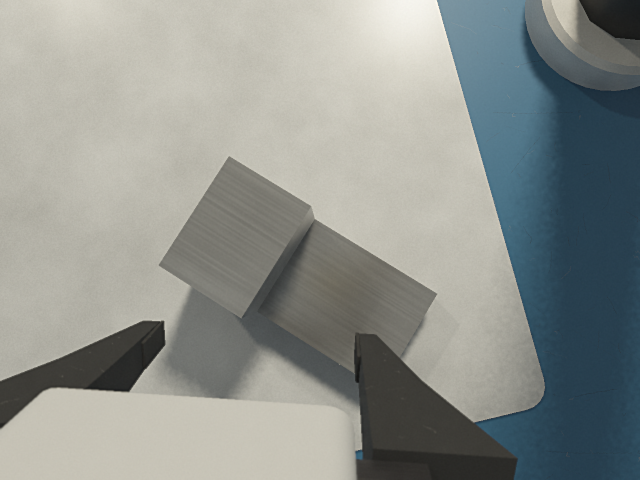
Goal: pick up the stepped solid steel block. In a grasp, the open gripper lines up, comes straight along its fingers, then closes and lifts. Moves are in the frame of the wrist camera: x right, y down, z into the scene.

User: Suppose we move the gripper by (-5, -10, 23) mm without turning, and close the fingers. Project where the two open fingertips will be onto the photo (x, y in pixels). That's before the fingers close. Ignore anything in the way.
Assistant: (173, 297) and (338, 307)

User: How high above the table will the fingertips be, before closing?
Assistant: 52 mm

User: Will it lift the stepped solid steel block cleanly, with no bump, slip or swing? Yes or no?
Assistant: No

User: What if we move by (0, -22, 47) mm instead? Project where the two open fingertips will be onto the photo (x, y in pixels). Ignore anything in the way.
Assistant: (200, 263) and (346, 271)

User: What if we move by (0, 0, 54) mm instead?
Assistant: (204, 308) and (345, 317)

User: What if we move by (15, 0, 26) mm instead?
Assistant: (222, 319) and (385, 329)

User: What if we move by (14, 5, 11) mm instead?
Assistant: (212, 338) and (389, 349)
